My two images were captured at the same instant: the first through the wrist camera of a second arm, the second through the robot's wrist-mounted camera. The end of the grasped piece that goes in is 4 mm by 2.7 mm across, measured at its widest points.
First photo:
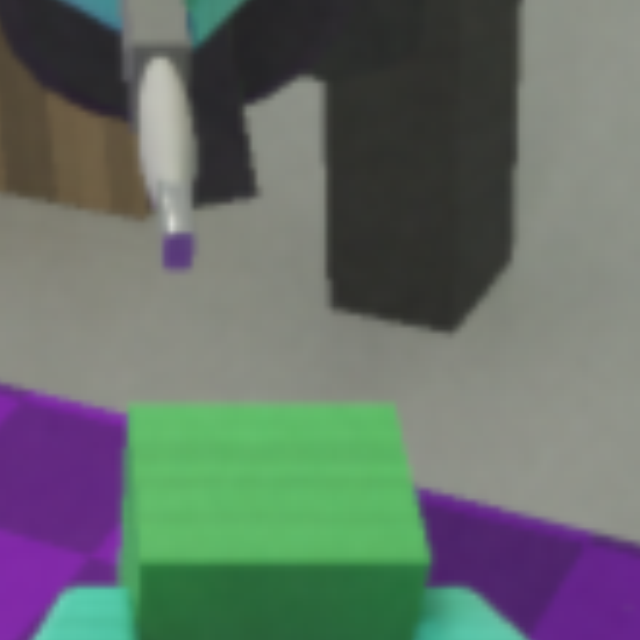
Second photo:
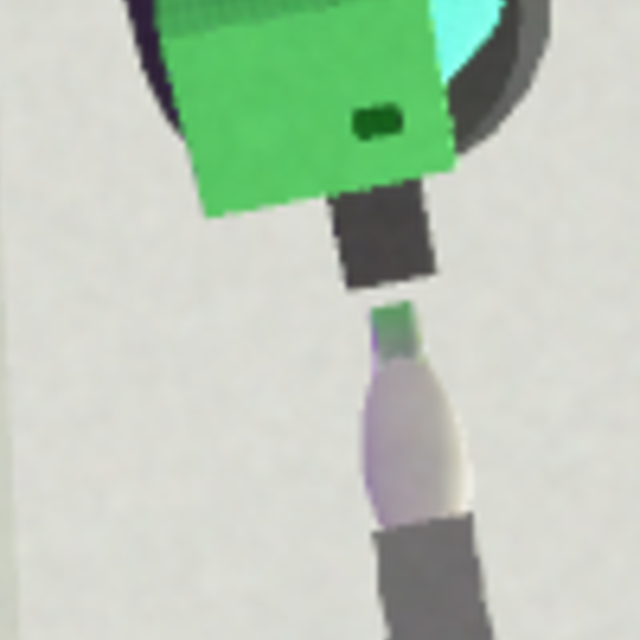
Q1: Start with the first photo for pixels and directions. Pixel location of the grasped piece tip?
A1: [178, 251]
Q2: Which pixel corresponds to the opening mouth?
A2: [215, 468]
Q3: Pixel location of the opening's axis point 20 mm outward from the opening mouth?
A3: [195, 300]
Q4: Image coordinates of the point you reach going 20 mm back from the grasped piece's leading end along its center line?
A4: [164, 121]
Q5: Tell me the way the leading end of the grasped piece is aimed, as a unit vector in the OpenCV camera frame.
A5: [0.00, 0.67, -0.74]
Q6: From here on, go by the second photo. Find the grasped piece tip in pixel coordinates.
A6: [393, 317]
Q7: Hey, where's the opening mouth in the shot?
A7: [376, 122]
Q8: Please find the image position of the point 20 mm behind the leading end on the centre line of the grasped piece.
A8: [417, 478]
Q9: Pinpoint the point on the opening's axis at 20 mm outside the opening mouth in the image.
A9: [396, 249]
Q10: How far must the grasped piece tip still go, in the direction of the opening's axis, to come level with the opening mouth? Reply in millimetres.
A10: 28.1 mm
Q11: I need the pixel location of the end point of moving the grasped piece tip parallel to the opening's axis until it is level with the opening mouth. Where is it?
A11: [366, 131]
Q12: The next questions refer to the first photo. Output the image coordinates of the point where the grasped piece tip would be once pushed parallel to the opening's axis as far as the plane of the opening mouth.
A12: [204, 479]
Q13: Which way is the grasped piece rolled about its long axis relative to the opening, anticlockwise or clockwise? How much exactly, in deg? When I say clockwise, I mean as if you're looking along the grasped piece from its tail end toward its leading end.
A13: Can't tell exactly from this view: probably between 11.0° clockwise and 23.0° anticlockwise. A closer look or another angle would help.
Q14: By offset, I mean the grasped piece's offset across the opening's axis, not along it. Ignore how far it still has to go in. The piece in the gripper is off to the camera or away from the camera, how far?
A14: Away from the camera, 0.9 mm.
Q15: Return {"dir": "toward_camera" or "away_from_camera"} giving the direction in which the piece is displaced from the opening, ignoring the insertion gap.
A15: {"dir": "away_from_camera"}
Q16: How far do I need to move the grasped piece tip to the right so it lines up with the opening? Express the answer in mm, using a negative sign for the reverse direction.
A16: 0.9
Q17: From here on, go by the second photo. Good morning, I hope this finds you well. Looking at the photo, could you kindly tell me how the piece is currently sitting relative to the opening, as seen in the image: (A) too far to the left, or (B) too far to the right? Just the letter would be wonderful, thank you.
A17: A
